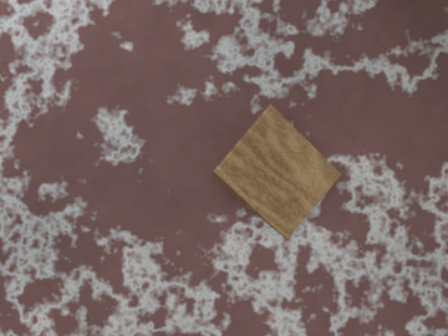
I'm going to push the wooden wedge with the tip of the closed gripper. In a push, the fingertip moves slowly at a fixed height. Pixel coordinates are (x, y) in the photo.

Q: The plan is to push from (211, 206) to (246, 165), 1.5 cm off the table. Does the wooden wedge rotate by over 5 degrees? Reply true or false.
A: true
